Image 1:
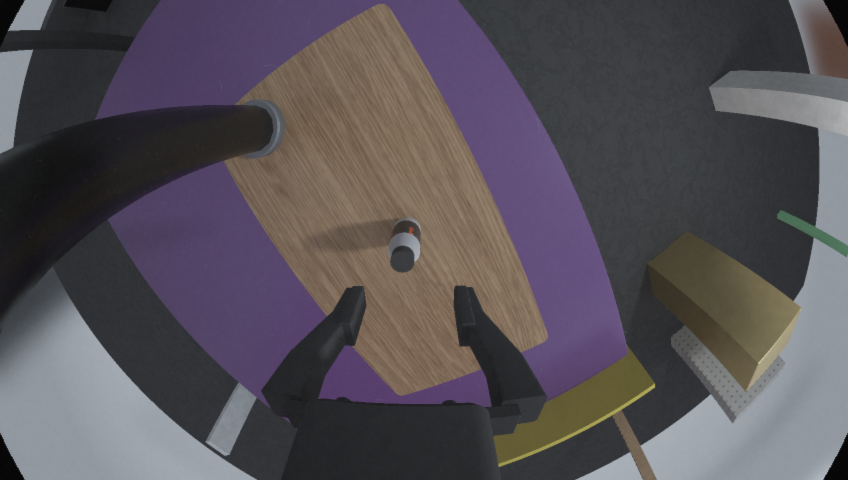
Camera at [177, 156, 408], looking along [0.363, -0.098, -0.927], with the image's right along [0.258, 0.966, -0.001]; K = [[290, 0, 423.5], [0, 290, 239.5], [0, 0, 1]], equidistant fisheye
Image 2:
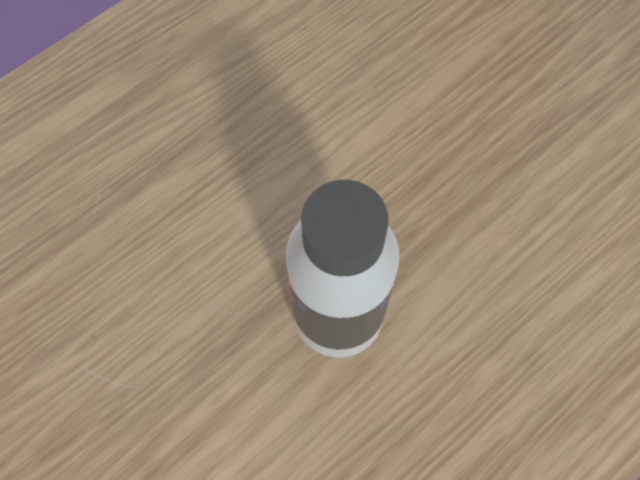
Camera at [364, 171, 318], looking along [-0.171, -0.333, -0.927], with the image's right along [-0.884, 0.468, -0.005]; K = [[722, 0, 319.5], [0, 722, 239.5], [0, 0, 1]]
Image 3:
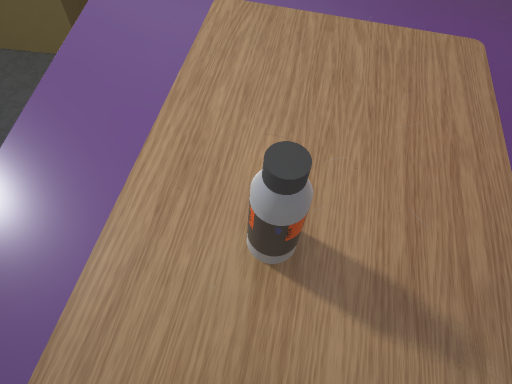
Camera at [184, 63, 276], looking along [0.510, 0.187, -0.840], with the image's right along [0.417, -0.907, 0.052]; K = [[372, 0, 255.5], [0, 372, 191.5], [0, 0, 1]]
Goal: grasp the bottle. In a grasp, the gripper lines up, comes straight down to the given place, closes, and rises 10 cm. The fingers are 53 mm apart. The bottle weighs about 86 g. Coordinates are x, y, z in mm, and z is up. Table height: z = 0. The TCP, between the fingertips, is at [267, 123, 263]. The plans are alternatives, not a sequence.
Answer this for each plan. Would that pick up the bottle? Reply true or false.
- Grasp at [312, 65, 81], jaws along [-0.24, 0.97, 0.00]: false
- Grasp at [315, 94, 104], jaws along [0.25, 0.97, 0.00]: true
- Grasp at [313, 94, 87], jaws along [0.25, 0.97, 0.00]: true
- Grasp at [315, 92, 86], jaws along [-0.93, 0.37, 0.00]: true
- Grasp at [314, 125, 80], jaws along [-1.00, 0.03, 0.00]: false
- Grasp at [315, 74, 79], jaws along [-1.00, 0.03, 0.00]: false
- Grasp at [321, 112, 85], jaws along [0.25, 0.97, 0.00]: false
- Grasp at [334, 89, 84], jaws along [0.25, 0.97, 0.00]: false
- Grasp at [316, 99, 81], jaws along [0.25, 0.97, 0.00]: true
